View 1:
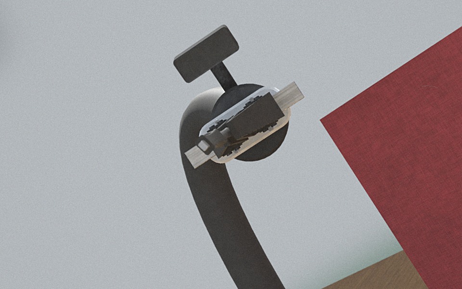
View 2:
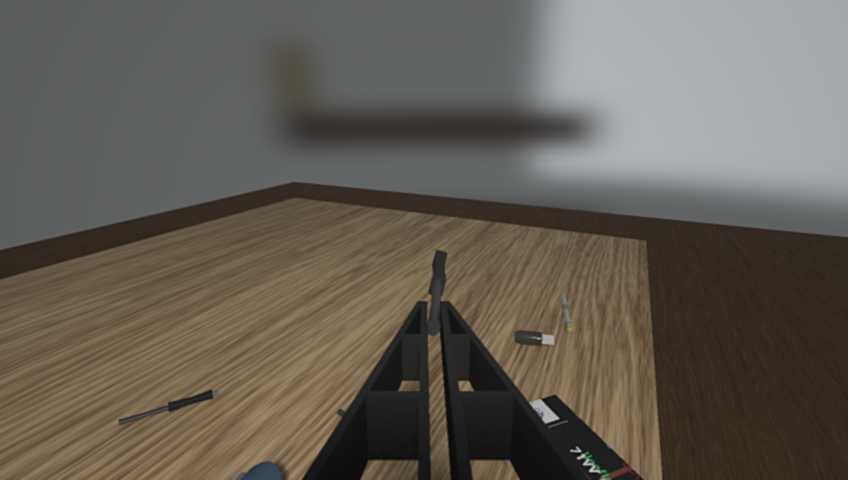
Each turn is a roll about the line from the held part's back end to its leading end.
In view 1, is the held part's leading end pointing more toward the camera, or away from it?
toward
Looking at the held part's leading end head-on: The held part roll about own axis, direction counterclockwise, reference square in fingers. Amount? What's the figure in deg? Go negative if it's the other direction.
14
